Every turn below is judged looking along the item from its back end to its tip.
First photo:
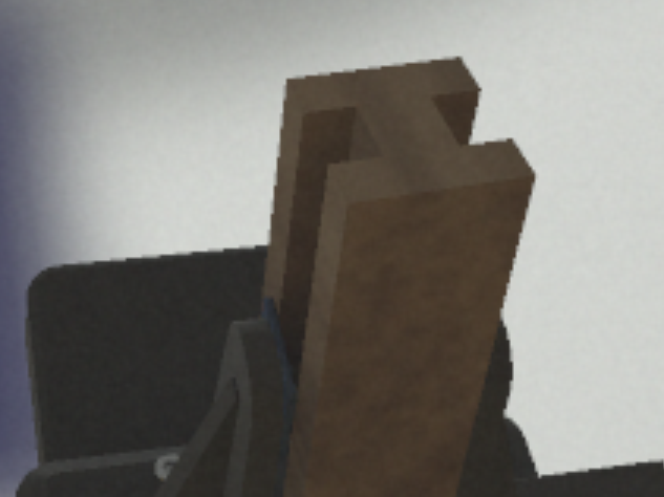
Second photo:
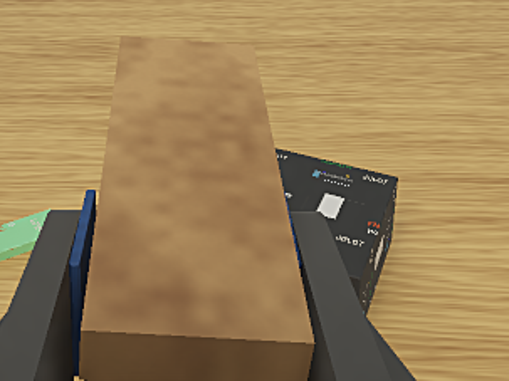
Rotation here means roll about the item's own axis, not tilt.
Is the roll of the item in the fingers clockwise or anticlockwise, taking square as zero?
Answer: clockwise

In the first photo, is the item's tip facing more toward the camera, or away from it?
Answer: toward

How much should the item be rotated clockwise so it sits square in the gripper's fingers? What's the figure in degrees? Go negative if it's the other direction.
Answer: -5
